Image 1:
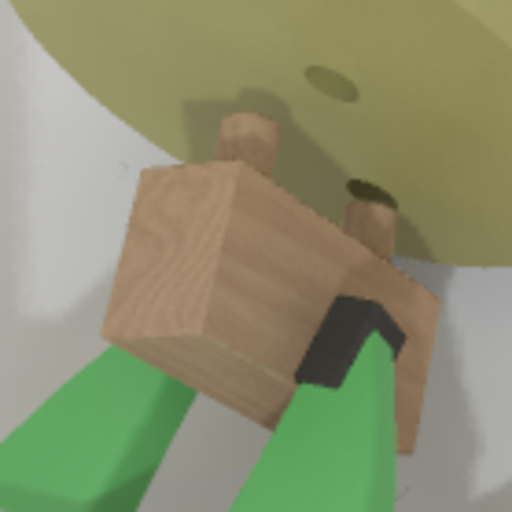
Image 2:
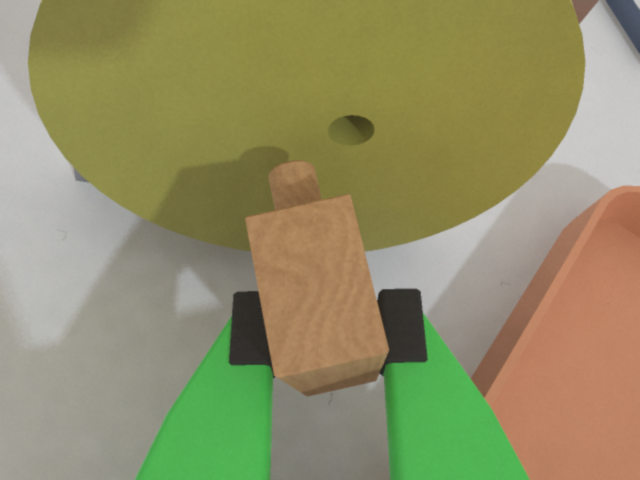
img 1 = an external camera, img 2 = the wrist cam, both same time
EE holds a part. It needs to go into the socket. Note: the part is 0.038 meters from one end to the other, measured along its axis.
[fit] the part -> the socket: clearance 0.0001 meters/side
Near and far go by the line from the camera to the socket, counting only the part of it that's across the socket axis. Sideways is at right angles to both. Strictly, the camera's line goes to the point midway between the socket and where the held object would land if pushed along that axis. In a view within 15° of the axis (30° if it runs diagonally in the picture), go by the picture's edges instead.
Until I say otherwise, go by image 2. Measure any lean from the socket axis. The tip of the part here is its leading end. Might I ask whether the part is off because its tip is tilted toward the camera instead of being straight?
Yes

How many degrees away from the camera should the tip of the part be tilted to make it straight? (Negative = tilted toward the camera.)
10°

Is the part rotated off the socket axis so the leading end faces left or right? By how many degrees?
12° left

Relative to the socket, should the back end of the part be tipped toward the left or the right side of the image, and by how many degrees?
Toward the left side, 12 degrees

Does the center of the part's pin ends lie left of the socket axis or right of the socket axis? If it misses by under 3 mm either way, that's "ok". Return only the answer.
Left

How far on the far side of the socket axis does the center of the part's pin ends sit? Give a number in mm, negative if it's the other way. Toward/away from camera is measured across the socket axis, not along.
2.2

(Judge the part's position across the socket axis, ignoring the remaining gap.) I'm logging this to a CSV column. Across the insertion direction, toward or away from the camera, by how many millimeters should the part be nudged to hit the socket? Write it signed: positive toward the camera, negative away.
2.2

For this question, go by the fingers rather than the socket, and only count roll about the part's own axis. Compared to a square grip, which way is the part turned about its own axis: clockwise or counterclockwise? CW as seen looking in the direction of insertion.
Counterclockwise

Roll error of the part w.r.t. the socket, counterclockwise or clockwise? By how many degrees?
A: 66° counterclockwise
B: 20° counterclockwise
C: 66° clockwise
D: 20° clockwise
B

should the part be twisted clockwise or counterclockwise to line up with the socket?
clockwise
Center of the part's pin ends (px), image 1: [314, 167]
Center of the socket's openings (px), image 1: [352, 142]
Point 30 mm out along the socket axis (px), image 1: [262, 306]
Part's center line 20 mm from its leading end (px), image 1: [288, 288]
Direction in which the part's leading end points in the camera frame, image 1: [0.11, -0.90, 0.43]
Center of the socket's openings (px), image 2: [326, 179]
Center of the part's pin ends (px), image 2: [299, 202]
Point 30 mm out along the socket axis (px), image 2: [329, 310]
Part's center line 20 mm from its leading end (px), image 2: [318, 292]
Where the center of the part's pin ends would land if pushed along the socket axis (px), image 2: [299, 185]
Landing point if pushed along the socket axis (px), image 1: [327, 144]

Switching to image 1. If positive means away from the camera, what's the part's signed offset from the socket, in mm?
+5.4 mm

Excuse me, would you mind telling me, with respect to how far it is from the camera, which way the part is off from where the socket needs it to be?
Too far from the camera
